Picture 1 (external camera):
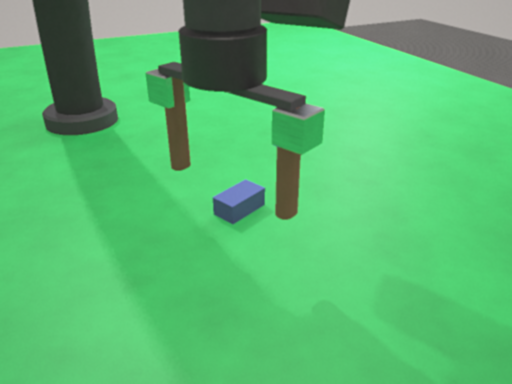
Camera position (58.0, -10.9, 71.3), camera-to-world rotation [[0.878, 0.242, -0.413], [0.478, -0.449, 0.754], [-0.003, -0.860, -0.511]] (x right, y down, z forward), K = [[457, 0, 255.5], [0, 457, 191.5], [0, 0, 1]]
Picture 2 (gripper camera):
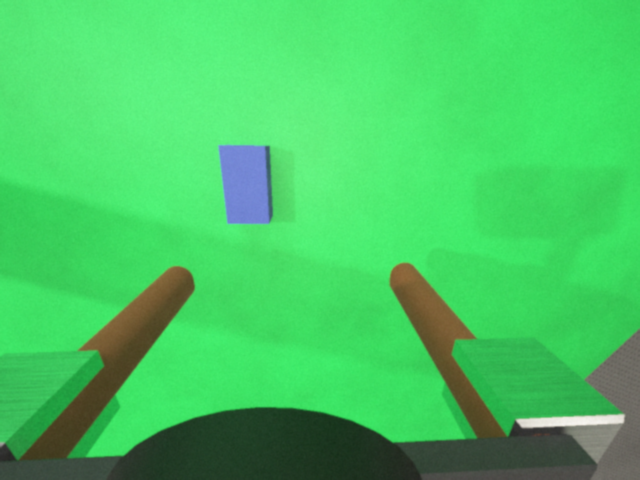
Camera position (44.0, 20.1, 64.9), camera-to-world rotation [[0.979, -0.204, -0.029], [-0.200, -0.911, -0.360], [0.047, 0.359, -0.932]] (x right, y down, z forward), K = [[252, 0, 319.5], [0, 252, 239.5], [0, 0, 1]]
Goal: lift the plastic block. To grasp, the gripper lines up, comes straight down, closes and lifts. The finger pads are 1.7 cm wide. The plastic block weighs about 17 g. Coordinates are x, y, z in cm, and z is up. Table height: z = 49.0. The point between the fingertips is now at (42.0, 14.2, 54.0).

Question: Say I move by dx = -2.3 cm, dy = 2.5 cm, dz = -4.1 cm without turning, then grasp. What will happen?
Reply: It's held firmly, and lifts cleanly.

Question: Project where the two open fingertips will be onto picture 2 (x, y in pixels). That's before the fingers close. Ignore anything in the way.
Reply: (170, 218) and (327, 217)

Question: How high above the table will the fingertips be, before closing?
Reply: 0.9 cm
